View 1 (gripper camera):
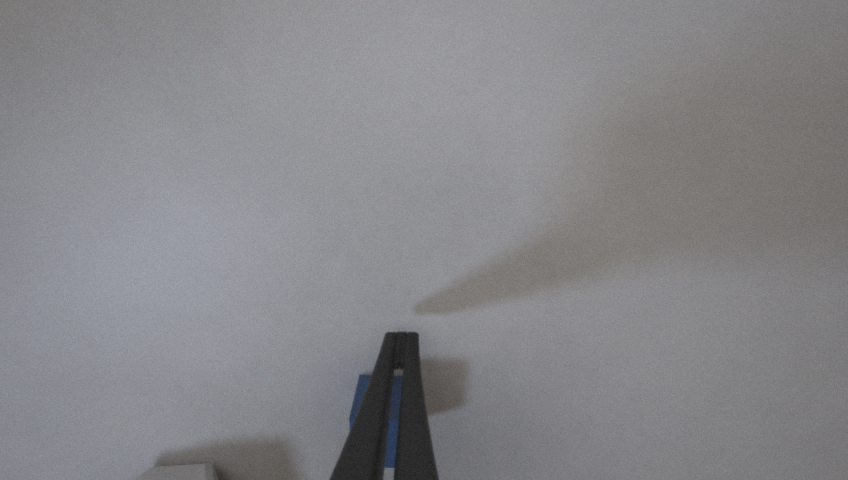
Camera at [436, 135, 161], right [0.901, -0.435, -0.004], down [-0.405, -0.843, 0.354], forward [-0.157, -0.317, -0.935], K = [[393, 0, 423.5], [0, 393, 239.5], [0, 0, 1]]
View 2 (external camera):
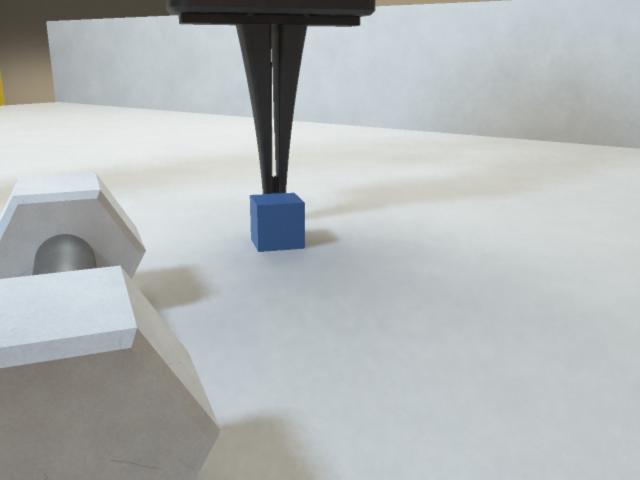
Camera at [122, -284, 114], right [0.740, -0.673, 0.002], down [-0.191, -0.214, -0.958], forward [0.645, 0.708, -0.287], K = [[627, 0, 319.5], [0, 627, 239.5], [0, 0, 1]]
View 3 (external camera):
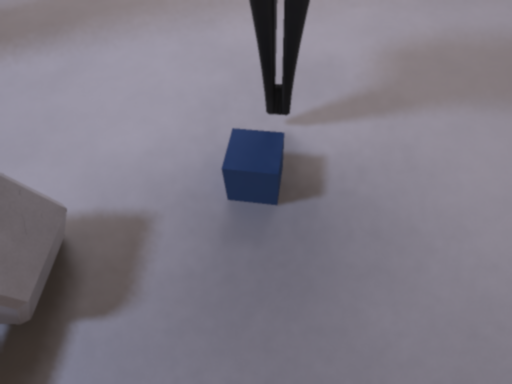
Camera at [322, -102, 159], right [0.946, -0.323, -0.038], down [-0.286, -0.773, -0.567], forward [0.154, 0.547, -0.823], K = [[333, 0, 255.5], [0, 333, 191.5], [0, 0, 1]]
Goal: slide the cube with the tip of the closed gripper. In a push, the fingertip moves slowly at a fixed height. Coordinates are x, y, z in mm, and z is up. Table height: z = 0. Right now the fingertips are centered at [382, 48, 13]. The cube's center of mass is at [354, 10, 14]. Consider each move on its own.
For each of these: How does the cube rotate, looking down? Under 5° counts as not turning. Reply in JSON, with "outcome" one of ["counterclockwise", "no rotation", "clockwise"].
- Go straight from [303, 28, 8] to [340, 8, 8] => {"outcome": "counterclockwise"}
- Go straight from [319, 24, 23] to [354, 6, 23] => {"outcome": "counterclockwise"}
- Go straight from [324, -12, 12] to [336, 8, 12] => {"outcome": "clockwise"}
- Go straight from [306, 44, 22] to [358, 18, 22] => {"outcome": "clockwise"}
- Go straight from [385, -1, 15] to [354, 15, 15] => {"outcome": "counterclockwise"}
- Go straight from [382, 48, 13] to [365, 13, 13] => {"outcome": "clockwise"}
